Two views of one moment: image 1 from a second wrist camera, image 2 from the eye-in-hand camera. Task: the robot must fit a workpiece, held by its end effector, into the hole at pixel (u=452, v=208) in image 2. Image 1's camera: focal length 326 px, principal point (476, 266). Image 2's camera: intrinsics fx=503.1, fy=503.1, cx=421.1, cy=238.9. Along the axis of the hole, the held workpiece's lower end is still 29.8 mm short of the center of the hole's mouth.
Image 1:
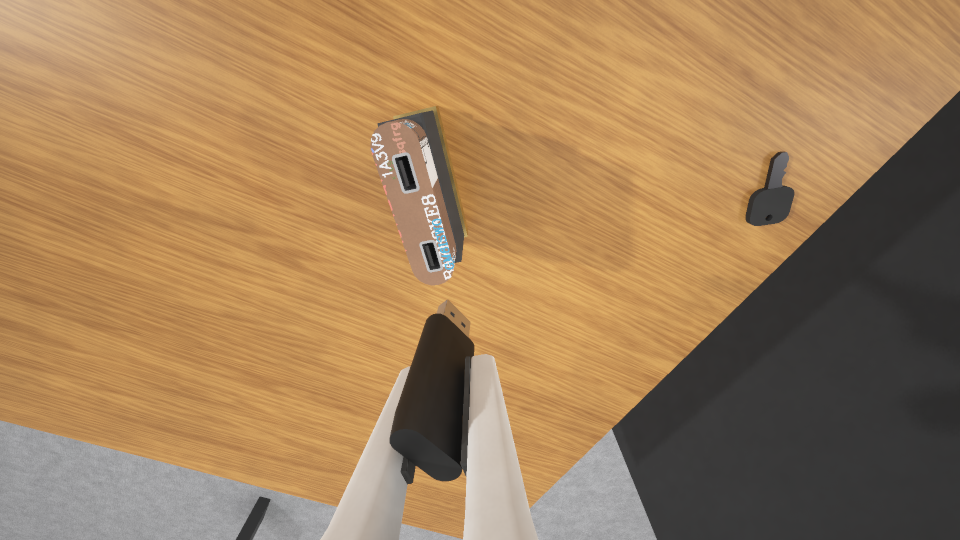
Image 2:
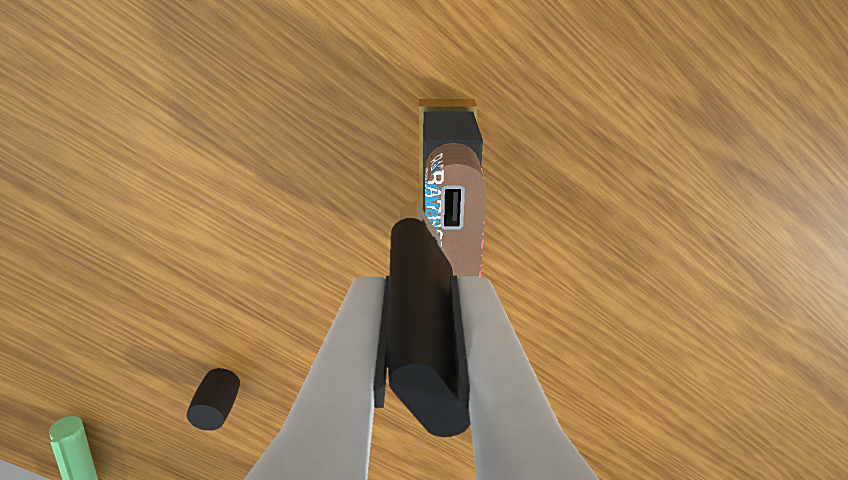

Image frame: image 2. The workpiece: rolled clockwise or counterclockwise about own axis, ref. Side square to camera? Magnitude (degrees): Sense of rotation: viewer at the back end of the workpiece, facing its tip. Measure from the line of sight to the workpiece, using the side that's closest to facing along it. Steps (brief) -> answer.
Across its tip, its midline runs from (412, 227) to (428, 219)
Square to the camera, that would run from (411, 223) to (430, 222)
So it's rolled about 26° counterclockwise
Final answer: counterclockwise, 26°
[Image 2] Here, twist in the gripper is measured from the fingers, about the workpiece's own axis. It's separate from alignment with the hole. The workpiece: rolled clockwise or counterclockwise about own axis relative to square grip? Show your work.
Across its tip, its midline runs from (412, 227) to (428, 219)
Square in the fingers, that would run from (411, 223) to (430, 223)
So it's rolled about 29° counterclockwise
Final answer: counterclockwise
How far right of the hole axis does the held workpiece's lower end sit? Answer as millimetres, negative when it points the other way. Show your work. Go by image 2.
Tip at (420, 223), hole at (452, 208)
Gap along the axis ≈ 29.8 mm
Pushed straight in, it lands at (420, 175)
Its miss has a component of 29.5 px left
Scale that way ≈ 3.41 px/mm
Offset = 29.5 / 3.41 = 8.7 mm
Final answer: -8.7
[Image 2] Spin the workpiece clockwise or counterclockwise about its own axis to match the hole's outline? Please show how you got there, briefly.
Across its tip, its midline runs from (412, 227) to (428, 219)
Matched to the hole, that would run from (411, 223) to (430, 223)
So it's rolled about 29° counterclockwise
Final answer: clockwise
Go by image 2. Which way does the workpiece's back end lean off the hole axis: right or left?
right
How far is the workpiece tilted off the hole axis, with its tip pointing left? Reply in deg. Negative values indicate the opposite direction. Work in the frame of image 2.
+2
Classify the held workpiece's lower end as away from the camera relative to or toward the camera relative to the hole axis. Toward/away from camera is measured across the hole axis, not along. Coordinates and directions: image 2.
toward
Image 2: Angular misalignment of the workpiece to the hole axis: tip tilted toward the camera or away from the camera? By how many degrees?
toward, 3°
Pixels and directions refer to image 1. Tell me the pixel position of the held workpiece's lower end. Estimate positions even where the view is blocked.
(454, 313)
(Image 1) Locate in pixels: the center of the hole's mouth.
(431, 256)
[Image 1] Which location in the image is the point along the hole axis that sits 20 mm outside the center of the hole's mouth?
(424, 279)
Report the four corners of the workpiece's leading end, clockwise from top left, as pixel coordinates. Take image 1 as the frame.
(438, 306), (447, 298), (471, 321), (461, 328)
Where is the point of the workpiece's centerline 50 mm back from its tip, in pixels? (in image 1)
(428, 444)
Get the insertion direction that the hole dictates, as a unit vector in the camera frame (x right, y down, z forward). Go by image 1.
[0.00, -0.45, 0.89]
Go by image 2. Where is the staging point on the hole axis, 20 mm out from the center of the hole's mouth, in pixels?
(456, 240)
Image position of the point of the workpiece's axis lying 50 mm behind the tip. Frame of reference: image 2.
(430, 389)
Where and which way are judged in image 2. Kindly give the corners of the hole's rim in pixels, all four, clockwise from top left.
(444, 189), (461, 189), (459, 226), (443, 226)
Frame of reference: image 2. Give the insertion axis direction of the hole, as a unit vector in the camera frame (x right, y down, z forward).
[0.00, -0.49, 0.87]
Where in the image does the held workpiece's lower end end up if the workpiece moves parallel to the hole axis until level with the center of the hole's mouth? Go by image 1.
(459, 273)
